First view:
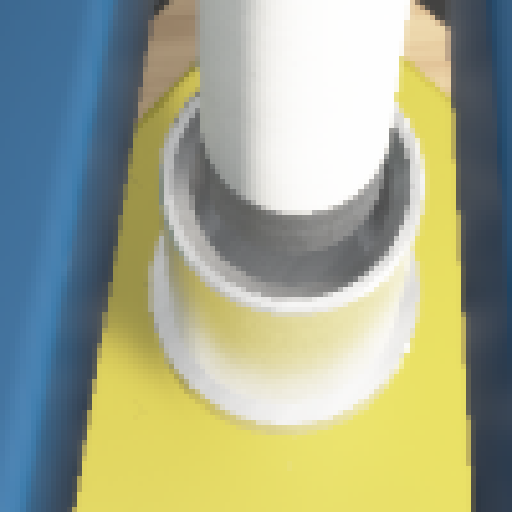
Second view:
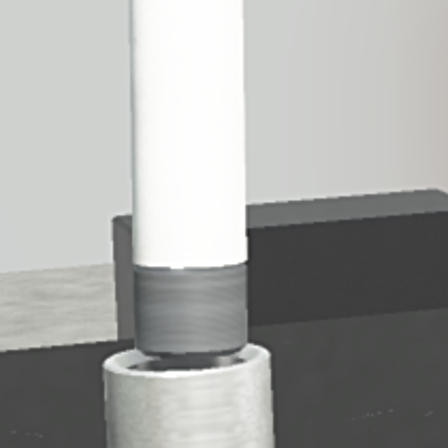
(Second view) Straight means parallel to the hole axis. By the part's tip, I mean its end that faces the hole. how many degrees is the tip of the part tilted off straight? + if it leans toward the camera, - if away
+3°

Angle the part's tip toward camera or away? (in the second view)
away

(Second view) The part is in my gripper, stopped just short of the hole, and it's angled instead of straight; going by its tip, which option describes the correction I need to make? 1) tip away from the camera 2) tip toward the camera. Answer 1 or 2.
1

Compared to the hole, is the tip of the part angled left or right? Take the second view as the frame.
Left.

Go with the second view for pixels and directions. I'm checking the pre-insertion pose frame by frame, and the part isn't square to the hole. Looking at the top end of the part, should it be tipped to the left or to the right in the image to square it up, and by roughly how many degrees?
To the left, about 2°

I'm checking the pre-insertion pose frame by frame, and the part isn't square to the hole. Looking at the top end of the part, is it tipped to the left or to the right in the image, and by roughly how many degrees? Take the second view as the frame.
To the right, about 2°

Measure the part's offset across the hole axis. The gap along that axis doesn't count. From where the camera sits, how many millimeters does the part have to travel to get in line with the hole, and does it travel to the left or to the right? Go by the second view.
0.7 mm, to the left

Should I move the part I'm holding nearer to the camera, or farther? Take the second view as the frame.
I should move it nearer.
